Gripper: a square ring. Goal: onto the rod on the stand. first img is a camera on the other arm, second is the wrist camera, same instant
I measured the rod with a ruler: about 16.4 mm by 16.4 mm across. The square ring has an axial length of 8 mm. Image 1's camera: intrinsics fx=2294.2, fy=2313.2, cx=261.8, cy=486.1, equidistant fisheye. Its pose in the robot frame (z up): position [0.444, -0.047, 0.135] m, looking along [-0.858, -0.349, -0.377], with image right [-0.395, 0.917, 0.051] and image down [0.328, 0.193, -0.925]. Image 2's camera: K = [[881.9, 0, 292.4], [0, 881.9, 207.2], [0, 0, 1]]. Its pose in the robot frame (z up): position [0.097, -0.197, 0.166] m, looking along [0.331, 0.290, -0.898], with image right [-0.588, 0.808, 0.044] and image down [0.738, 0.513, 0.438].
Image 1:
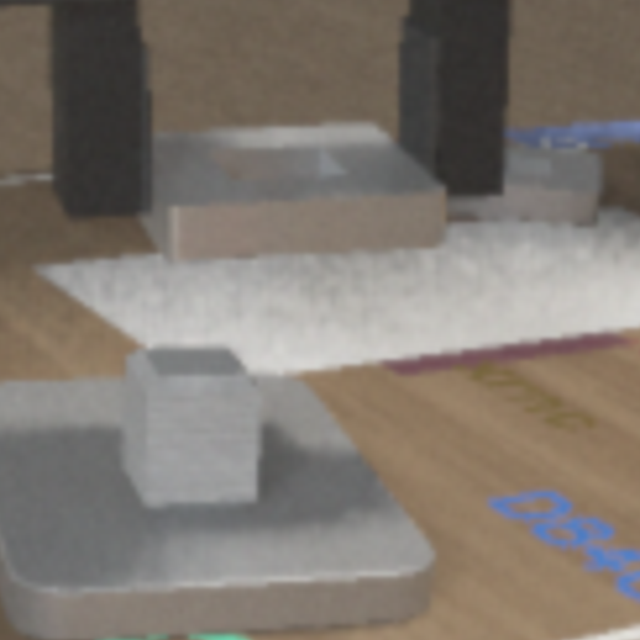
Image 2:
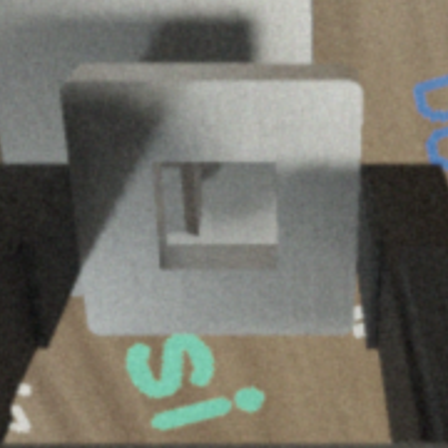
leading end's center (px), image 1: (276, 215)
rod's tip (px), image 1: (192, 360)
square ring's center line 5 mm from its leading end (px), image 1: (276, 181)
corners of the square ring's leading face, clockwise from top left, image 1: (118, 186), (372, 173), (447, 247), (166, 263)
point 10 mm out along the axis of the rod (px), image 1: (195, 293)
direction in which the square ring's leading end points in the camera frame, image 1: [-0.01, 0.92, 0.39]
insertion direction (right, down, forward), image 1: [-0.05, 0.92, 0.38]
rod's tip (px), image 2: (146, 202)
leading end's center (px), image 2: (220, 193)
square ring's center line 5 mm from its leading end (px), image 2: (217, 207)
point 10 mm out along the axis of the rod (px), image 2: (140, 228)
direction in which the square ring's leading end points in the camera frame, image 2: [0.00, -0.44, 0.90]
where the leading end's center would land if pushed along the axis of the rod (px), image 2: (223, 146)
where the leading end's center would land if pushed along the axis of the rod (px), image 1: (269, 335)
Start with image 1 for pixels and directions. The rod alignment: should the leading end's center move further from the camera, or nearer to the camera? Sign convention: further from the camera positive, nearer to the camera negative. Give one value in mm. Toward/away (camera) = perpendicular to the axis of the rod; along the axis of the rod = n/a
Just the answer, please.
-13
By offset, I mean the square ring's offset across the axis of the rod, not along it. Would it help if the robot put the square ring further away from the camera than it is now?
No
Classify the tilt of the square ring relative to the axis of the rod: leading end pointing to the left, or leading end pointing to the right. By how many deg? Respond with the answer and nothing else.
2° right
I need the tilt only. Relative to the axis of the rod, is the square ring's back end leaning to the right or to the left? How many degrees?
2° left
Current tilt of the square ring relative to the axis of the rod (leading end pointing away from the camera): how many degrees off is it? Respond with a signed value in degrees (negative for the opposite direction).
1
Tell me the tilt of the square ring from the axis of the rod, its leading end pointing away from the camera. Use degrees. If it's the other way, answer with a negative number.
1
